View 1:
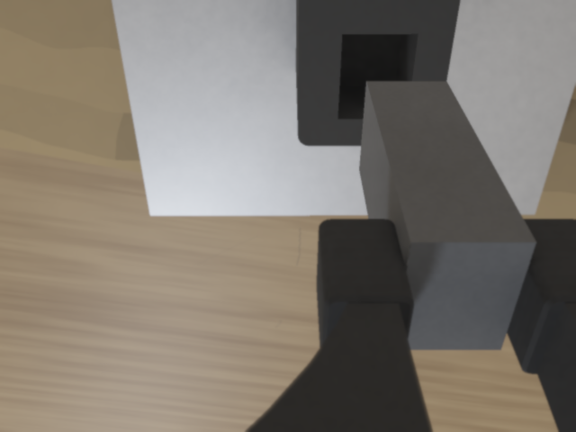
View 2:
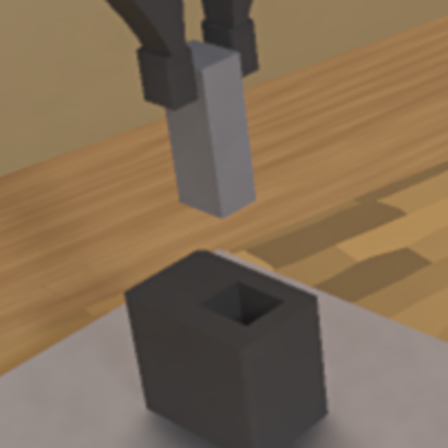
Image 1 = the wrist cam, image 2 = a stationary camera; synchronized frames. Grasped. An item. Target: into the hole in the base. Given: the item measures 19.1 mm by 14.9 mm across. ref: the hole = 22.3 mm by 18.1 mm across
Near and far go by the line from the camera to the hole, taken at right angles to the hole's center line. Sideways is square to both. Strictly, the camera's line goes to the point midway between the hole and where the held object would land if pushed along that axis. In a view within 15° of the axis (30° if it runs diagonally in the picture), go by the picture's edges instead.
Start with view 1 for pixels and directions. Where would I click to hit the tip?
[400, 127]
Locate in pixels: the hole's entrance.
[376, 78]
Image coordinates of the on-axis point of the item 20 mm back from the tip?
[419, 183]
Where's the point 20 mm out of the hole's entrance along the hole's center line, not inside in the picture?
[387, 114]
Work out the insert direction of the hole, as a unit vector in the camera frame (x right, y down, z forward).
[0.00, -0.59, 0.81]
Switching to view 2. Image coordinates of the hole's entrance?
[241, 303]
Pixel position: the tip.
[217, 201]
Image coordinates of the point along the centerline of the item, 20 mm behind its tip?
[209, 142]
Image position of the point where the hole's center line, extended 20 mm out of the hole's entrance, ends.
[234, 249]
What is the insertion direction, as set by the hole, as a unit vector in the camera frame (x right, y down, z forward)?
[0.05, 0.80, 0.60]
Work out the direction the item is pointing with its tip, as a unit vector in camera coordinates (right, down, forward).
[0.05, 0.80, 0.60]
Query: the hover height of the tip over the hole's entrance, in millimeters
35.5 mm
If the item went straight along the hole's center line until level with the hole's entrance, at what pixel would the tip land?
[231, 298]
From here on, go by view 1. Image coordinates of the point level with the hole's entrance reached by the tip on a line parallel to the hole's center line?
[377, 59]
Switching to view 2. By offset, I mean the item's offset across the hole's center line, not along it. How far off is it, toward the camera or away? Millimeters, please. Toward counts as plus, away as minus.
-3.6 mm
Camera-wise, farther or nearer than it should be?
Farther
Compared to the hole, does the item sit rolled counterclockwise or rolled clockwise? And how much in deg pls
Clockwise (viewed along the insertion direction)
0°
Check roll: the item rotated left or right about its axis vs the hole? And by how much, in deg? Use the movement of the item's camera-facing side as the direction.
0°
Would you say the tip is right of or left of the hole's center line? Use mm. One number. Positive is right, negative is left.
-3.2
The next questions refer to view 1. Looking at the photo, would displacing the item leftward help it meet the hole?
Yes
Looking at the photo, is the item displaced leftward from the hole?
No
